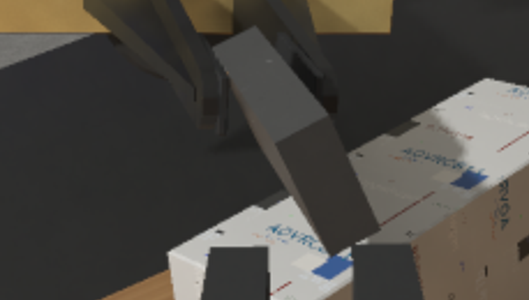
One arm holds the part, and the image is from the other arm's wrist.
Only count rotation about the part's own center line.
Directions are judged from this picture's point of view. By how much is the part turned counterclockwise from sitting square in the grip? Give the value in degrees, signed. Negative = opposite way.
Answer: 27.9
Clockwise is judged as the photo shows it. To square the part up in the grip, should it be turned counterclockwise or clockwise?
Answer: Clockwise
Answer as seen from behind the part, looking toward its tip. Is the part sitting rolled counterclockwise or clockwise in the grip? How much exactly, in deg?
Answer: Clockwise, 27.9 deg
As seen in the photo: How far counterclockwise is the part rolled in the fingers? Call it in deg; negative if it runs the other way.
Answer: 27.9
